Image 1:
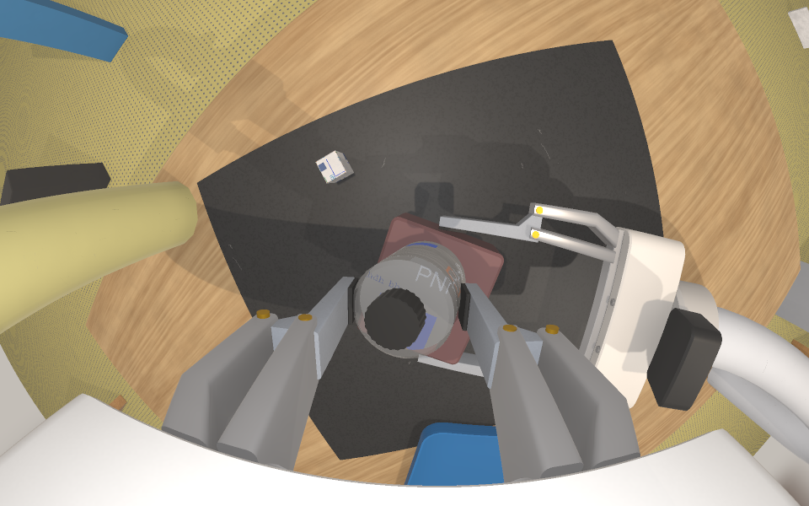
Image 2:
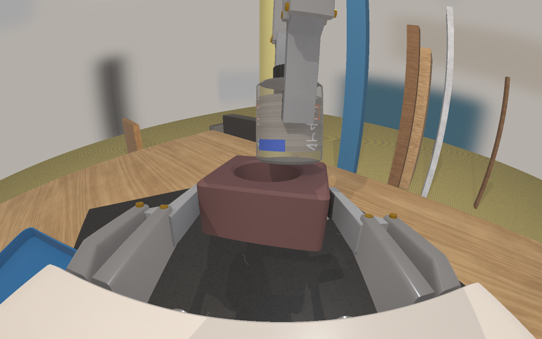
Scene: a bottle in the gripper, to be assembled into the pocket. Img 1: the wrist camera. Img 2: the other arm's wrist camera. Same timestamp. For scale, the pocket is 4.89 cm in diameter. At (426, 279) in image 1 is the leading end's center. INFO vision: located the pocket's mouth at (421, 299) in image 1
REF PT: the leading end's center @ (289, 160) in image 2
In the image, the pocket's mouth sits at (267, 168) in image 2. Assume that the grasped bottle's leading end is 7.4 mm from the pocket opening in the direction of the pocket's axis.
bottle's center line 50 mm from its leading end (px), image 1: (402, 310)
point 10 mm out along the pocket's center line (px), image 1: (419, 305)
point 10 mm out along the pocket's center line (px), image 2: (267, 155)
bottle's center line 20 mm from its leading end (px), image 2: (289, 132)
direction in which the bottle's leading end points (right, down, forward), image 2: [0.00, 0.99, 0.17]
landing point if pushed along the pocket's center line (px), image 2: (288, 170)
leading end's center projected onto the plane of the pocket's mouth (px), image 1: (427, 276)
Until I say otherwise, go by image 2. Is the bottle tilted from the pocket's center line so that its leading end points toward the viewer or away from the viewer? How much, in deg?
toward, 8 degrees
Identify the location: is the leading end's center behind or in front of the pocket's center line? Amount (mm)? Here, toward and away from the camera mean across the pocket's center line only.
in front, 0.8 mm
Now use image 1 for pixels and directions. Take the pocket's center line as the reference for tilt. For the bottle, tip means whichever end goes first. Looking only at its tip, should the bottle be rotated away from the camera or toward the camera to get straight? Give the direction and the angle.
Away from the camera, 2°
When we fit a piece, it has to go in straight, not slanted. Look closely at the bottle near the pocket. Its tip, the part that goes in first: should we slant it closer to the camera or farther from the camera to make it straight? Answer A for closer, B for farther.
B
